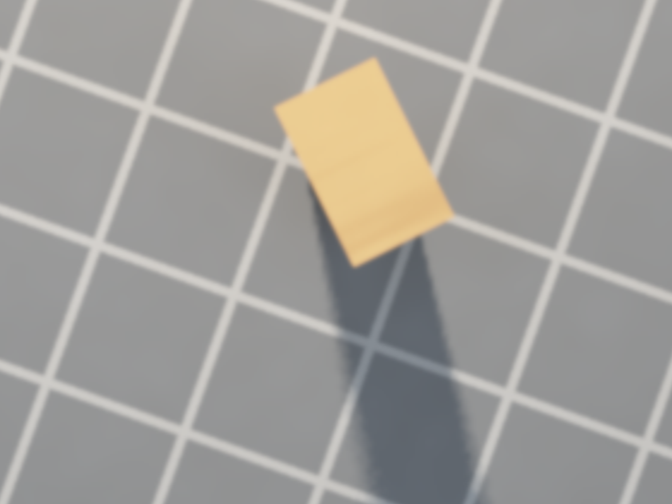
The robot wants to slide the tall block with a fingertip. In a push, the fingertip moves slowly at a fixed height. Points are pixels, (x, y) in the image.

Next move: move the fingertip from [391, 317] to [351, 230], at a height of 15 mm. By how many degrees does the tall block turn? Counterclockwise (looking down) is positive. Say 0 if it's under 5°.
-16
